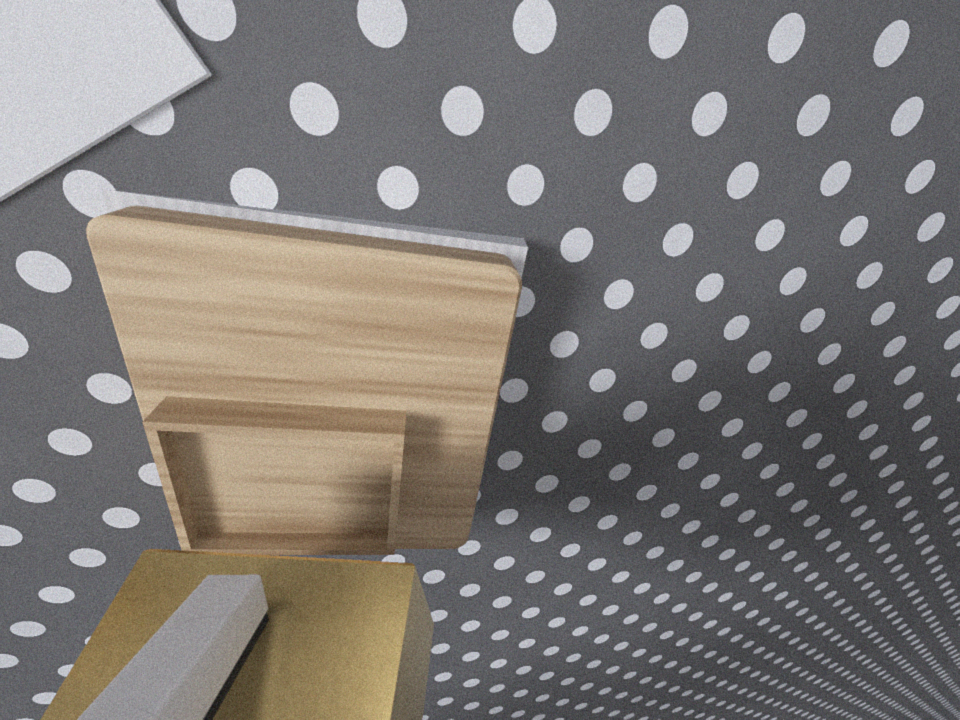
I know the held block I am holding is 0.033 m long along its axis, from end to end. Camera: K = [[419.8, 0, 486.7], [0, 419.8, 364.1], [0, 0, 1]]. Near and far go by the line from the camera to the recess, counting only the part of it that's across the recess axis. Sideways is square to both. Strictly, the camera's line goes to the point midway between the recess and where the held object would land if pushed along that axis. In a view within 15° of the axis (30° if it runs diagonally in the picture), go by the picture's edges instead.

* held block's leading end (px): (311, 589)
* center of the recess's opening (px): (287, 498)
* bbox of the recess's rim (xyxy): [156, 430, 394, 549]
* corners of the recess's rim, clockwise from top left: (156, 430), (394, 441), (386, 549), (190, 549)
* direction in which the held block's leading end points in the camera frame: [0.05, -0.71, 0.70]
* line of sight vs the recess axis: 50°
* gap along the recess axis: 24.6 mm
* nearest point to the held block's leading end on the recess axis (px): (256, 581)
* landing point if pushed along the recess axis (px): (331, 506)
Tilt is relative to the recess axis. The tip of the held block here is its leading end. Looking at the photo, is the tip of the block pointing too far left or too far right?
It's pointing too far right.
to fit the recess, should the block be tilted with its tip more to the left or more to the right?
left
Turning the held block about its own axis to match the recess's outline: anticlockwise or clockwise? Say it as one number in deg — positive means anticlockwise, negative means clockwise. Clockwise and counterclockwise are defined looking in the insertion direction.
-10
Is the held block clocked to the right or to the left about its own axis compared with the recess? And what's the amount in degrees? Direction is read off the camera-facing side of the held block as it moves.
left, 10°
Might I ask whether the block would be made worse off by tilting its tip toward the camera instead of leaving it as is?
Yes
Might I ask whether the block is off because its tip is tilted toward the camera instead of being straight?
Yes
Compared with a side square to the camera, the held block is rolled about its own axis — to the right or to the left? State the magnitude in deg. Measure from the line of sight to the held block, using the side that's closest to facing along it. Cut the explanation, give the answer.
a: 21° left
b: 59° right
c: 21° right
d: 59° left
a
